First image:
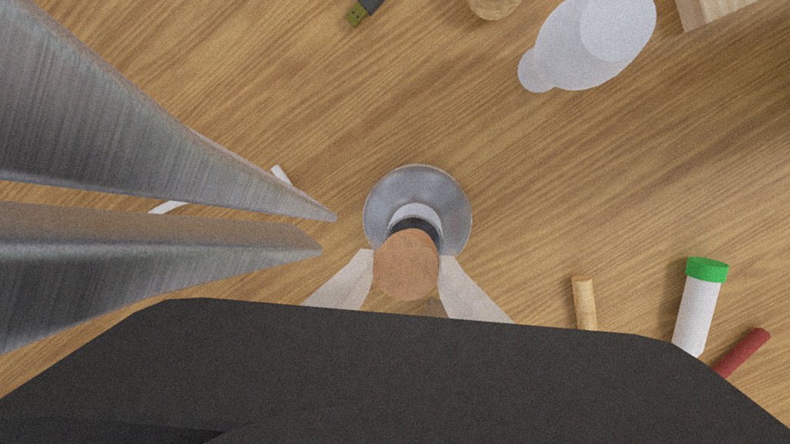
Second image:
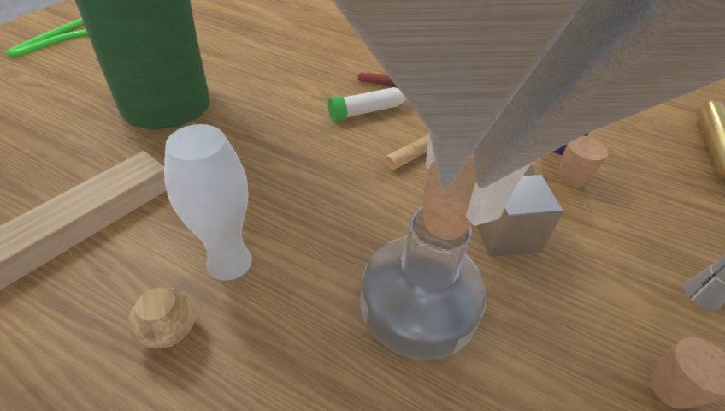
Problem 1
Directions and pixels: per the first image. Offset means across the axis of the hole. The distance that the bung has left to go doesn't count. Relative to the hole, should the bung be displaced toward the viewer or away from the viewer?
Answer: Toward the viewer
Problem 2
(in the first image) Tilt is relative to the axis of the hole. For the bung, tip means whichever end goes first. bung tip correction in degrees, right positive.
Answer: -4
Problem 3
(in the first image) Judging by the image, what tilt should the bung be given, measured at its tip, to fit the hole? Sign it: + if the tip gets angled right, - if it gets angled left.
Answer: -4°
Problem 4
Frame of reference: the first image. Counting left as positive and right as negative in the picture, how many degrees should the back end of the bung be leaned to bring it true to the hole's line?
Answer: -4°
